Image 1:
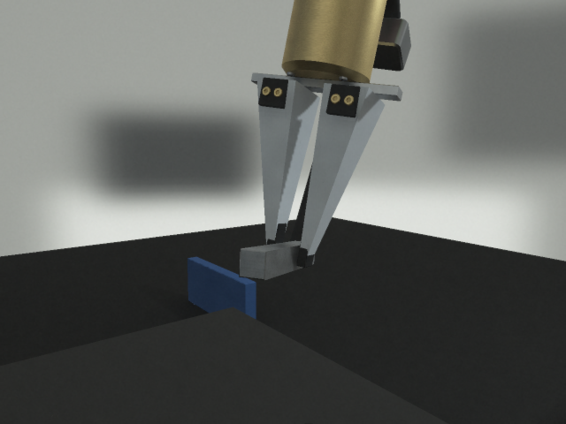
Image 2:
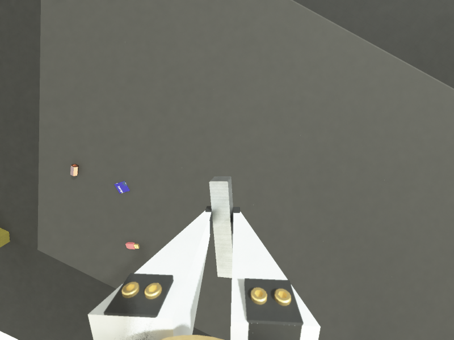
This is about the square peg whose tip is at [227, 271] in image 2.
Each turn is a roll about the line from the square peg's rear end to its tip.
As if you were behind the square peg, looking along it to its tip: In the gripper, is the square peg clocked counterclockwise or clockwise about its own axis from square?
Clockwise

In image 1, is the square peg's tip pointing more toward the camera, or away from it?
Toward

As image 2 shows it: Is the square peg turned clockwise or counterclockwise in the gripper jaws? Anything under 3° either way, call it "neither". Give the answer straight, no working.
Clockwise
